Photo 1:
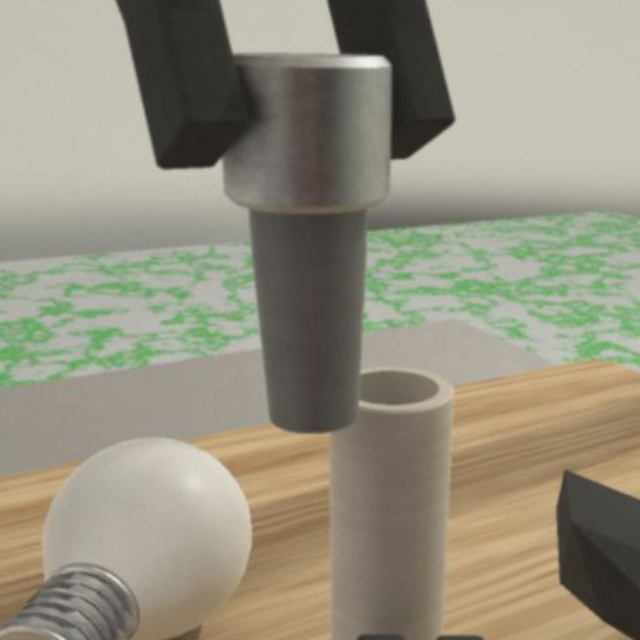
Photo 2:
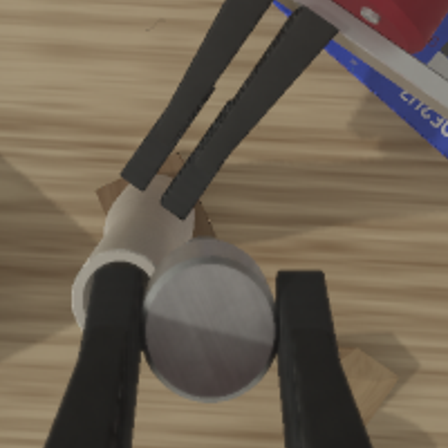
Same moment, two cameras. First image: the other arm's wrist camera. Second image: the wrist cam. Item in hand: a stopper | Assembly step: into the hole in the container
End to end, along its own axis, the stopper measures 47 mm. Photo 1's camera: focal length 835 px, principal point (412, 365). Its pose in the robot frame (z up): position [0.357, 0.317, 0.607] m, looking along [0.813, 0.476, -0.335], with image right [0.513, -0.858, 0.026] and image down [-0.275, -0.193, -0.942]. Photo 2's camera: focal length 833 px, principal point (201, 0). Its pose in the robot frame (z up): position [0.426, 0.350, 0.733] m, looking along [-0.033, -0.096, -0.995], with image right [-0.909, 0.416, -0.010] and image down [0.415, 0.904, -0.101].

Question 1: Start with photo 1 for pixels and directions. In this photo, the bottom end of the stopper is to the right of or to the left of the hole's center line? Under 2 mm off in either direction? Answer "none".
left
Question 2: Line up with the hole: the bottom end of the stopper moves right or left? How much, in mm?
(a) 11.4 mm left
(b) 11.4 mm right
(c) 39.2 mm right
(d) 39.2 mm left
b
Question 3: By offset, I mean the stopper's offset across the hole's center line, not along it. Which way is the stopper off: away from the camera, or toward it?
toward
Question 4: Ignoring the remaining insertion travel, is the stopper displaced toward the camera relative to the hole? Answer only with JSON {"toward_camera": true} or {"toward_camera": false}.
{"toward_camera": true}
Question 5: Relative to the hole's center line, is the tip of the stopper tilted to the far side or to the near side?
far side
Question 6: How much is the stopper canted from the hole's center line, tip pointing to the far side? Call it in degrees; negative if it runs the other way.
+1.8
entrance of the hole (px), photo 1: (391, 387)
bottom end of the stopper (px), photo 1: (313, 414)
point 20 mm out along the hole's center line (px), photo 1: (394, 260)
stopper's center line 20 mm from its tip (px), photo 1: (310, 274)
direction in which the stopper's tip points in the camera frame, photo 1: [-0.02, 0.93, 0.37]
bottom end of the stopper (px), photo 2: (204, 267)
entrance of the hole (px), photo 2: (119, 298)
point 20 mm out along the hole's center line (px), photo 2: (107, 327)
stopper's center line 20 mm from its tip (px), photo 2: (206, 289)
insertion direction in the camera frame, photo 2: [0.01, 0.10, 0.99]
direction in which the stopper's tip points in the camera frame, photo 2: [-0.01, 0.12, 0.99]
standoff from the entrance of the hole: 1.5 mm
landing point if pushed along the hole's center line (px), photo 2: (204, 265)
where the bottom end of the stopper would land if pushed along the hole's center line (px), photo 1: (314, 424)
